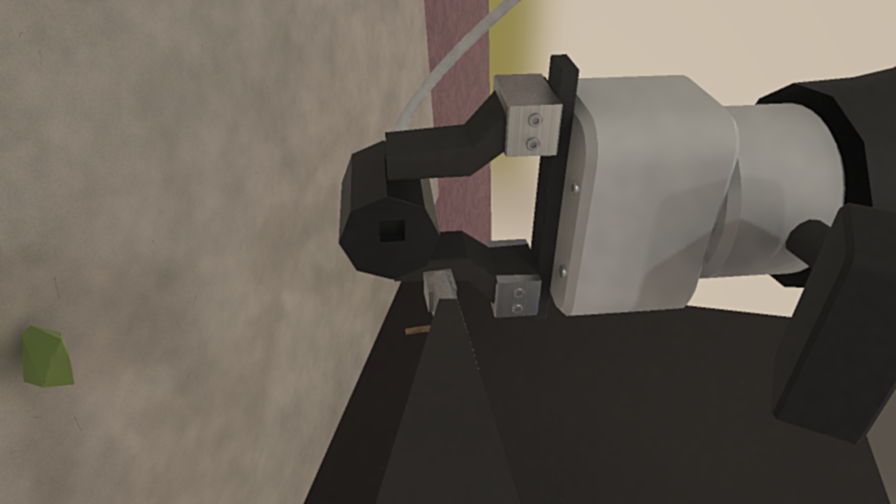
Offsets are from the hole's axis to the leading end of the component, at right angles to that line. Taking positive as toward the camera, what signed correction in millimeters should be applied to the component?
-1.7 mm
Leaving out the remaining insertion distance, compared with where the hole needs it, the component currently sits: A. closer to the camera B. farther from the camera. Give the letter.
A
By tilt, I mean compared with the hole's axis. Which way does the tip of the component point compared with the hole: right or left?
Left
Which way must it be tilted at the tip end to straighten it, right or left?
right
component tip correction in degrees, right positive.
4.7
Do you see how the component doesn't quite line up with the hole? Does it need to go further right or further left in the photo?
It needs to go further left.
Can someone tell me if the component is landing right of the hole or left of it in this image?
It's landing right of it.
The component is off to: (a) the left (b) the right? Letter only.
b
